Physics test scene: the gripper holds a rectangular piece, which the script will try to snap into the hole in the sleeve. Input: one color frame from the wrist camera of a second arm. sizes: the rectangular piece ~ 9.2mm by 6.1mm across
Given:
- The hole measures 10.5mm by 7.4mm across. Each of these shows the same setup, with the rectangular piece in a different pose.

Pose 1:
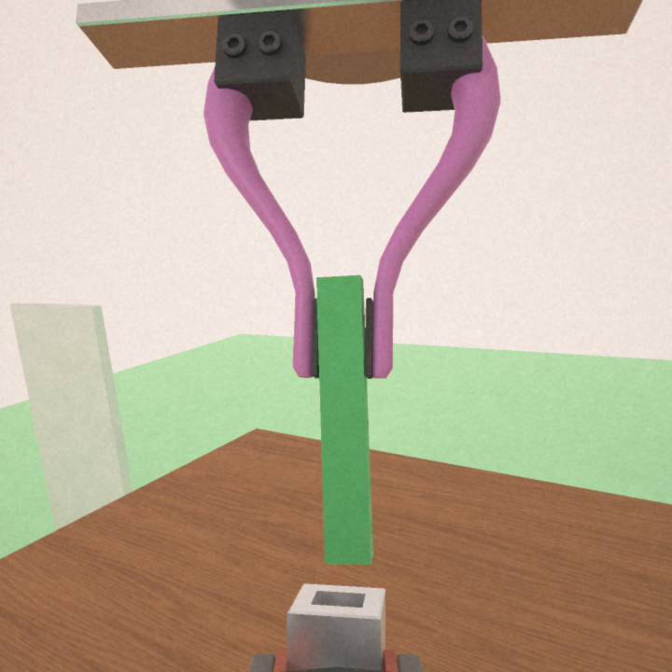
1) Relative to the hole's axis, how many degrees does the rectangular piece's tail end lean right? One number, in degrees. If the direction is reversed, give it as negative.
-2.3
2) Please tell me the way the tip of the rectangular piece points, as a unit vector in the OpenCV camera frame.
[0.03, 1.00, -0.07]

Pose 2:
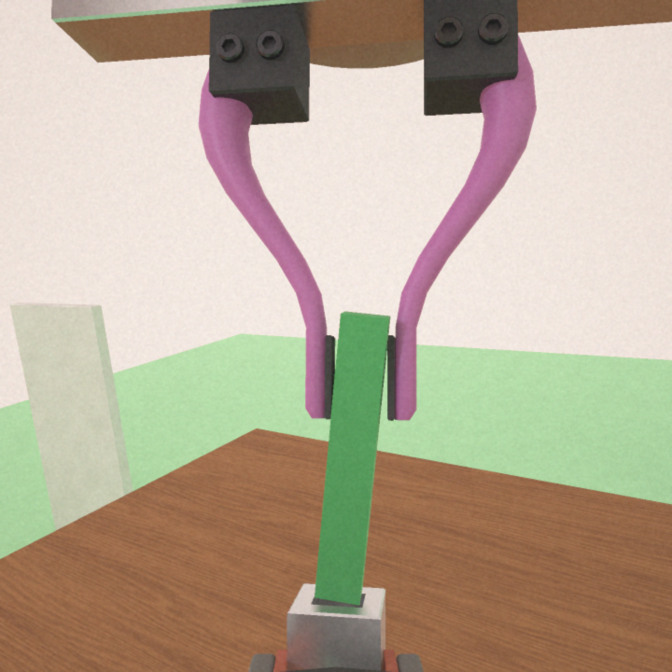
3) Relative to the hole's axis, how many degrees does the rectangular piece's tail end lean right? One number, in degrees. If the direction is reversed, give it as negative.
+4.8
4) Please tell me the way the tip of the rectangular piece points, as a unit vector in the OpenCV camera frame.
[-0.09, 0.99, 0.13]

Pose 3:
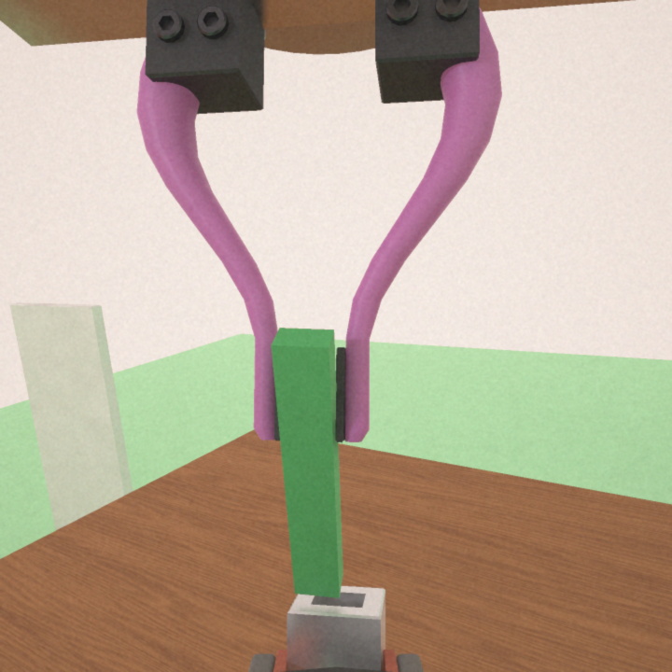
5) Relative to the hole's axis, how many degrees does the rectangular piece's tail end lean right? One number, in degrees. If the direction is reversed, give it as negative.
-2.4
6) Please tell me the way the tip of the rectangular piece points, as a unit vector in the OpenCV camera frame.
[0.03, 0.88, 0.47]
